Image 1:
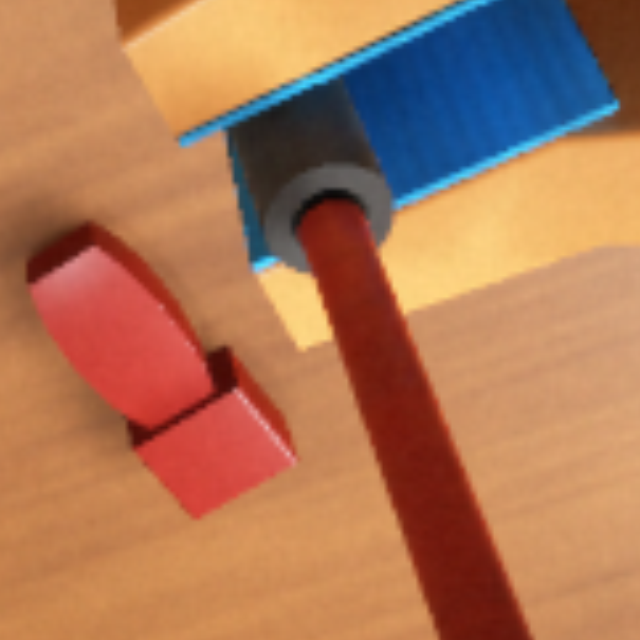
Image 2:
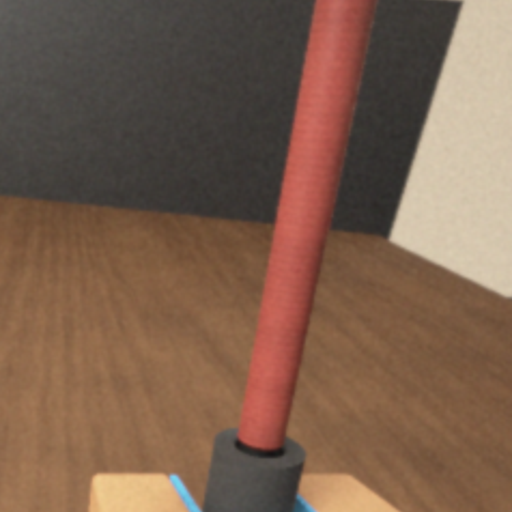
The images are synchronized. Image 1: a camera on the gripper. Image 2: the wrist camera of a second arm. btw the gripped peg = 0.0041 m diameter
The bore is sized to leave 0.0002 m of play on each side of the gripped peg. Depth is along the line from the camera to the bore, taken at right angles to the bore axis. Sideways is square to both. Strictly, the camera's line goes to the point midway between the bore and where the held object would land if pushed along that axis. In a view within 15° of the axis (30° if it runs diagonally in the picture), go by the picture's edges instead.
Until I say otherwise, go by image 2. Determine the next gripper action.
It's lined up and straight, so slide it straight in.
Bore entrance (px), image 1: (329, 221)
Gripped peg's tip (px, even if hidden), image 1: (330, 223)
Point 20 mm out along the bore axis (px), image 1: (407, 428)
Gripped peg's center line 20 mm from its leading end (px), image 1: (408, 431)
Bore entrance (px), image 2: (259, 446)
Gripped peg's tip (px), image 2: (259, 444)
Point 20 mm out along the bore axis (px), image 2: (304, 223)
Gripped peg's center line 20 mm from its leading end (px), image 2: (303, 221)
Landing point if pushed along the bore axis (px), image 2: (259, 446)
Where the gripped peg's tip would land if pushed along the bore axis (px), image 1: (329, 221)
